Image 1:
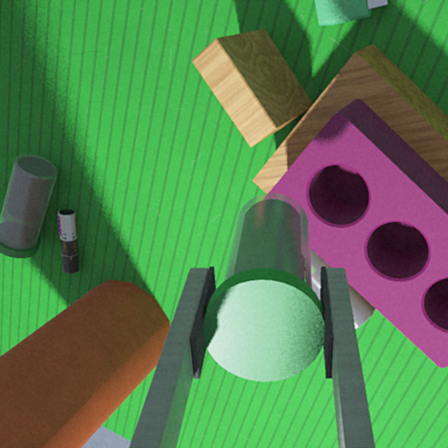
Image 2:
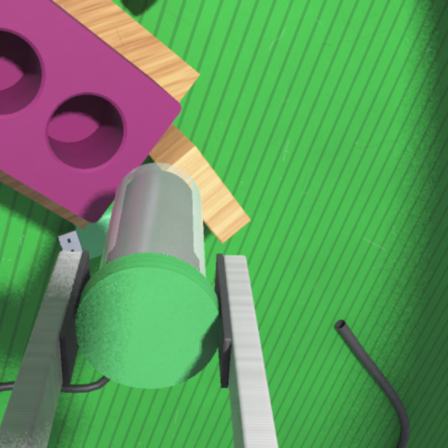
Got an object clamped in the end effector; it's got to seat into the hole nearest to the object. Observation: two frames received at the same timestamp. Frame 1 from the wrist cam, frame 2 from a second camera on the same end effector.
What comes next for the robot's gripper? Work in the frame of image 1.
Tilt the object's back end 19° to the left, pivoting on its tip. Move the object 9.7 mm to the right and 4.7 mm toward the bottom of the picture. Then push it straight in.
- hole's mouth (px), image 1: (337, 196)
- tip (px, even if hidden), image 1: (272, 226)
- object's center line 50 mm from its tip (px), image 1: (266, 300)
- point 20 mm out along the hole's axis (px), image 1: (324, 212)
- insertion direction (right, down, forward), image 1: [0.33, -0.45, 0.83]
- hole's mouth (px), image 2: (87, 133)
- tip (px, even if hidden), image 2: (158, 202)
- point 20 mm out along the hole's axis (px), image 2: (100, 154)
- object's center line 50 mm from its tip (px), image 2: (151, 291)
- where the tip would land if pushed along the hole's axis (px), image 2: (115, 144)
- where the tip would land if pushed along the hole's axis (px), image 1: (315, 183)
